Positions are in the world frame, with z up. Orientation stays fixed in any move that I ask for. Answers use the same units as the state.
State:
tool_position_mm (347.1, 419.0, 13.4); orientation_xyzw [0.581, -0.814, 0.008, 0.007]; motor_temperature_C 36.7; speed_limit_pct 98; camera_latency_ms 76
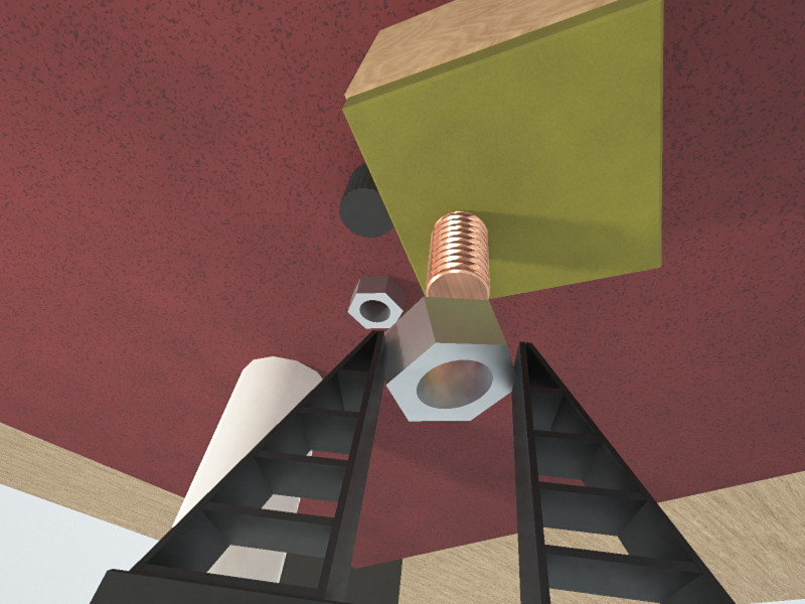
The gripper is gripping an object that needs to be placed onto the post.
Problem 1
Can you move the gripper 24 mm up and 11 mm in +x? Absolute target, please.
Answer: (358.1, 419.0, 37.4)
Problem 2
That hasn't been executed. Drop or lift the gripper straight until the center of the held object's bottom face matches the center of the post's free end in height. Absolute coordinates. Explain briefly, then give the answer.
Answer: Now at (347.1, 419.0, 13.4)
Move by (0.0, 0.0, -13.8)
x: 347.1 + 0.0 = 347.1
y: 419.0 + 0.0 = 419.0
z: 13.4 - 13.8 = -0.4
Answer: (347.1, 419.0, -0.4)
